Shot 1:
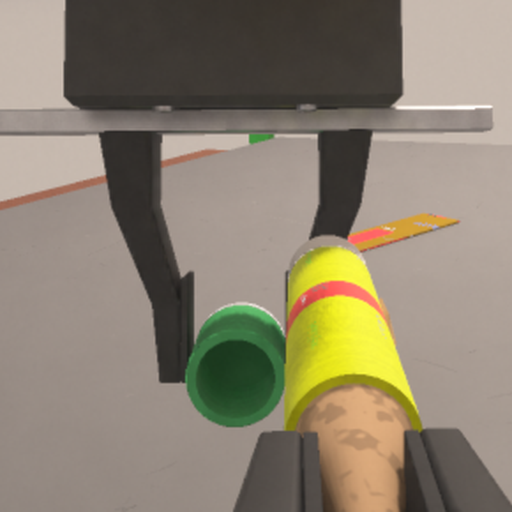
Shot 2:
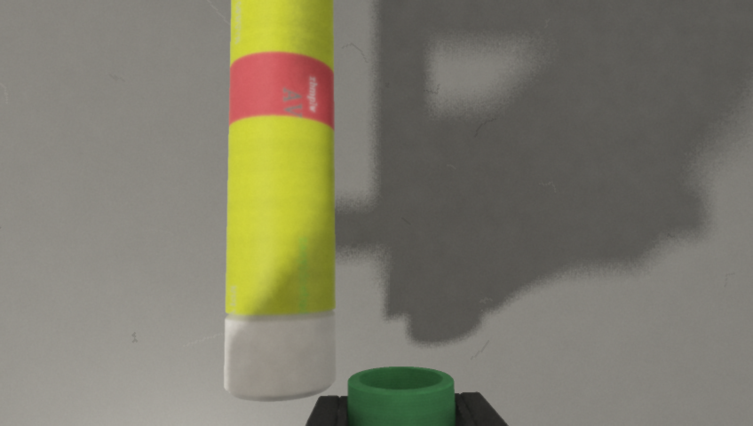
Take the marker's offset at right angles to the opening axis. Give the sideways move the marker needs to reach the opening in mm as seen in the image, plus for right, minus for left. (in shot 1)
-19.9 mm

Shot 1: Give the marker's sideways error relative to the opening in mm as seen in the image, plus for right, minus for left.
+19.9 mm

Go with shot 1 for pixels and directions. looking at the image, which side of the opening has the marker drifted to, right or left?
right

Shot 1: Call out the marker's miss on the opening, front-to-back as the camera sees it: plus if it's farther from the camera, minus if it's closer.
-26.8 mm

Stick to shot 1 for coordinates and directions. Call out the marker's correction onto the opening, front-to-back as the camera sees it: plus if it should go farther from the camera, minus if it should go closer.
+26.8 mm
